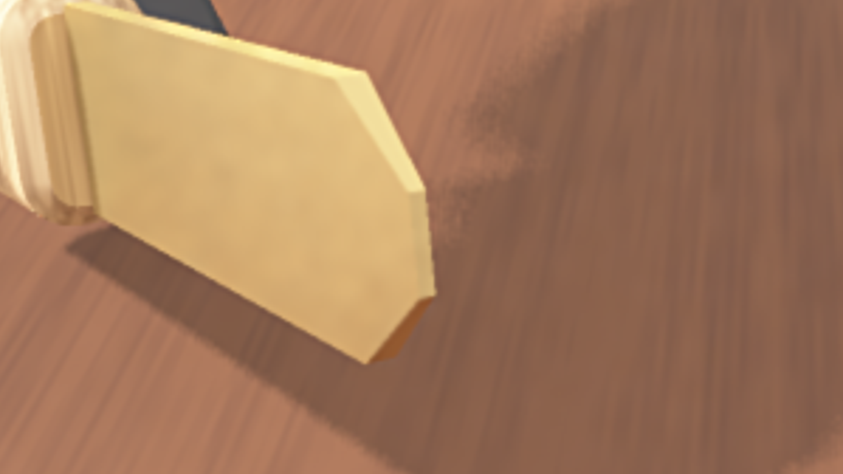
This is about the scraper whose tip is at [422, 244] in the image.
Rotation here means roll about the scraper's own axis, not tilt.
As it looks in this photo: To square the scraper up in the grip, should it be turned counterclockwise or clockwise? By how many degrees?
counterclockwise, 6.6 degrees
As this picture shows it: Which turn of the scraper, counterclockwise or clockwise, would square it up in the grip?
counterclockwise
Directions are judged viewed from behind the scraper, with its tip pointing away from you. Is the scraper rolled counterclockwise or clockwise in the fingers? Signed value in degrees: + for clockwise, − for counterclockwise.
-6.6
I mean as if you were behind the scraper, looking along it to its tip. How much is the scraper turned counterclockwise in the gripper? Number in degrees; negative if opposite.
6.6
